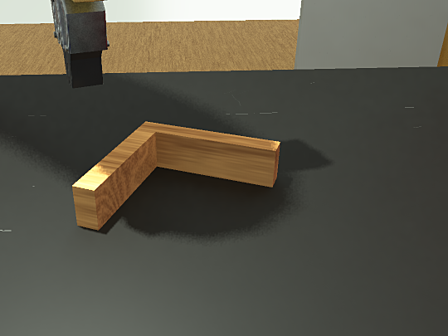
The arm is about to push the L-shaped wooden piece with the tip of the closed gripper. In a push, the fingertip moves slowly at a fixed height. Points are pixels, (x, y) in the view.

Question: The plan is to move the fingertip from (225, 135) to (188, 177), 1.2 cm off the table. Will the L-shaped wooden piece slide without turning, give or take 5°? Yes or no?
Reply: No
